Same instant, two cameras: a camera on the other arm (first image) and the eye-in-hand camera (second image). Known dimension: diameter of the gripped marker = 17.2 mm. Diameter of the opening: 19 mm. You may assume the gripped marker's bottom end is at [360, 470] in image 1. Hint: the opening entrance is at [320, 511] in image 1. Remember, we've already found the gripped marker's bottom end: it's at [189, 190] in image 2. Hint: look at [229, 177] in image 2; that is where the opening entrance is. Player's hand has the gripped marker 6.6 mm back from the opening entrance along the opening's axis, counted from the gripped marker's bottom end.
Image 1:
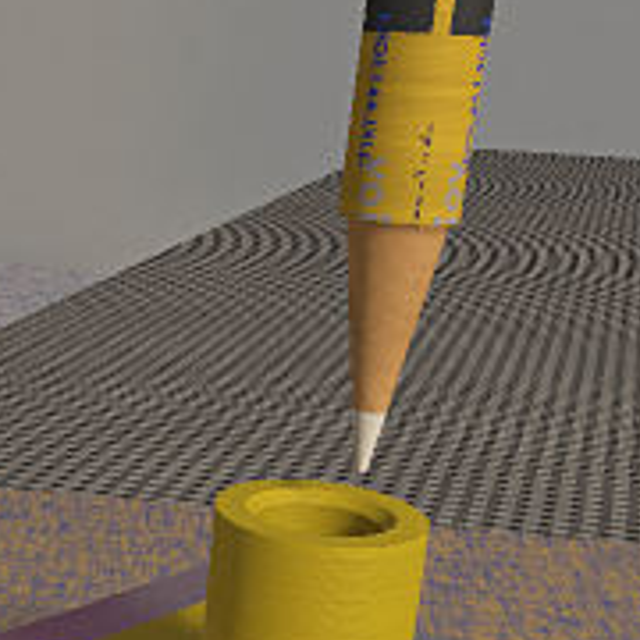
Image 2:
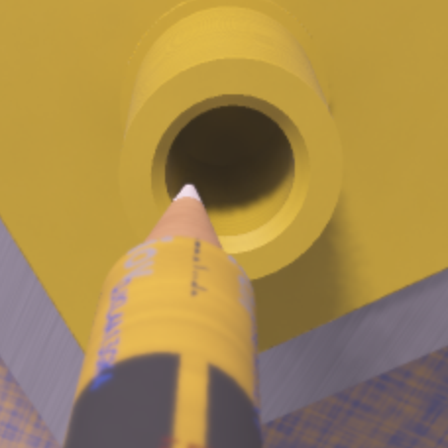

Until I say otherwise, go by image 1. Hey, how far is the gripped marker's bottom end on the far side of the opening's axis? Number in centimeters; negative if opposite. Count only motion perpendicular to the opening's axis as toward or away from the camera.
+0.28
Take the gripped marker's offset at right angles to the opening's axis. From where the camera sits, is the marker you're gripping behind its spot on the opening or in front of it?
Behind
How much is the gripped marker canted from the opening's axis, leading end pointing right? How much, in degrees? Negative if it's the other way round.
-1
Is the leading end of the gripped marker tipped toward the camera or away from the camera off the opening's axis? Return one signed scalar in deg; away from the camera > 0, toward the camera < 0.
-1
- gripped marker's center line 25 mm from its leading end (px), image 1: [383, 311]
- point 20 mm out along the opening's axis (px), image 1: [334, 387]
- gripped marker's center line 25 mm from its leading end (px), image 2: [181, 261]
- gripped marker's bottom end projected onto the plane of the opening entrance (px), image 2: [189, 175]
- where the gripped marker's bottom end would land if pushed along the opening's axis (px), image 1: [355, 510]
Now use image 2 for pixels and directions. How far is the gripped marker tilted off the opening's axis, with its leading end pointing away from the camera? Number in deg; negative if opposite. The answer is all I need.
-1
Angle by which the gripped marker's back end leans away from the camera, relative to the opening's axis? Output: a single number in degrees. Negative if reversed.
+1
